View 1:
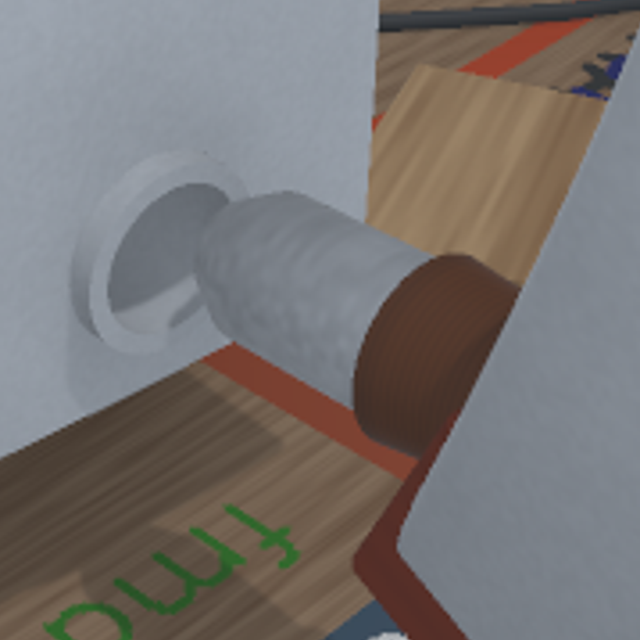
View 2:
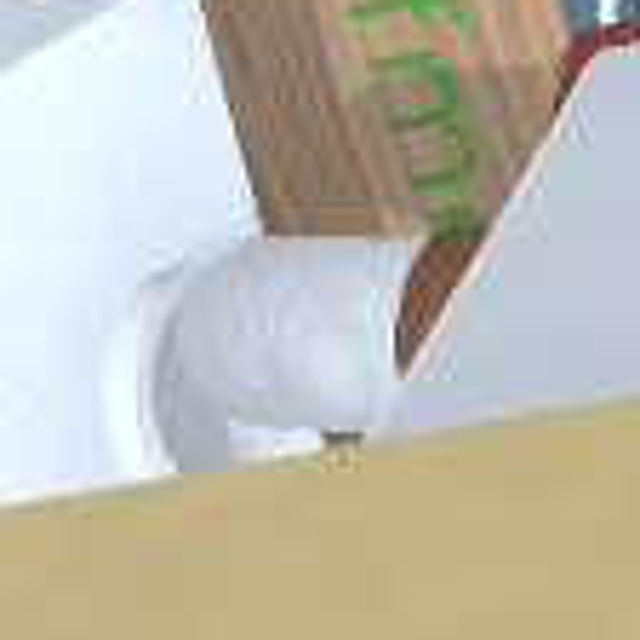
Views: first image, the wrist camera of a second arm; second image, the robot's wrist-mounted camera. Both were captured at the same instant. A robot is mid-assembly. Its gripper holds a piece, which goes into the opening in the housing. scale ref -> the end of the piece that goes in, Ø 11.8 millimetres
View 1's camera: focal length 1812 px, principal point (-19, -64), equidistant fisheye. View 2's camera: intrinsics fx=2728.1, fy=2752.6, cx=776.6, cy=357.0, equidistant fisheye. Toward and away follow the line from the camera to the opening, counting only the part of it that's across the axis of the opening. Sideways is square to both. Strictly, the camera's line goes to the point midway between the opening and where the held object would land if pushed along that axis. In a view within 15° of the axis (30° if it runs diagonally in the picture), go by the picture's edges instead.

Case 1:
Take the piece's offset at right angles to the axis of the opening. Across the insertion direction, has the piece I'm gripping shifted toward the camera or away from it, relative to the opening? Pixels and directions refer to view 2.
It has shifted toward the camera.
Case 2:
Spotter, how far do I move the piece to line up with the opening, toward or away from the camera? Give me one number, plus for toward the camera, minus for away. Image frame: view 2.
-1.9 mm
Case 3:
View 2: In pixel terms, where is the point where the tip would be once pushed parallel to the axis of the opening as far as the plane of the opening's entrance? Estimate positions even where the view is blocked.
(191, 330)
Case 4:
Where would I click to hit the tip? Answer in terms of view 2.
(216, 330)
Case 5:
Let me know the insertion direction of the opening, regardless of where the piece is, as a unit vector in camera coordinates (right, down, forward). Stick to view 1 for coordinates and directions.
[-0.57, -0.31, 0.76]
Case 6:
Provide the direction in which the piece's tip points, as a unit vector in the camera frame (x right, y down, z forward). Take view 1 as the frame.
[-0.55, -0.22, 0.80]
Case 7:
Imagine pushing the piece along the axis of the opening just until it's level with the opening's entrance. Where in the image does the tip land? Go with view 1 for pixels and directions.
(216, 238)
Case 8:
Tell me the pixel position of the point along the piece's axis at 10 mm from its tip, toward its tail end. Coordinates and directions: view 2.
(339, 334)
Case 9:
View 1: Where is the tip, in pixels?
(234, 249)
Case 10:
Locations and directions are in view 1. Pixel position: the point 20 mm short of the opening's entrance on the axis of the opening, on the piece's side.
(365, 388)
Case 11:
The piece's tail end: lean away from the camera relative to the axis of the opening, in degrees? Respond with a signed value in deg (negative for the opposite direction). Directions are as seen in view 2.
-4.9
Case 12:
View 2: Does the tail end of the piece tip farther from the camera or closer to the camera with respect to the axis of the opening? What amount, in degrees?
Closer, 4.9°
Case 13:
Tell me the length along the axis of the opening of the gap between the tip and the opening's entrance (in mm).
2.0 mm
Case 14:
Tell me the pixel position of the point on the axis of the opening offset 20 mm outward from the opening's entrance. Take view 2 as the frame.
(476, 385)
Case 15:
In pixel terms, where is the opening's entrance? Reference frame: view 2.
(210, 389)
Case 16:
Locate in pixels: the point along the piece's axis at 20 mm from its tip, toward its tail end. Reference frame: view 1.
(430, 352)
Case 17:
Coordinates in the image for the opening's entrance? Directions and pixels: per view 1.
(173, 260)
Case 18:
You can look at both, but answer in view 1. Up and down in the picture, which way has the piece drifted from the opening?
Up
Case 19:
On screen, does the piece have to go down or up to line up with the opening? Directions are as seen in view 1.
Down
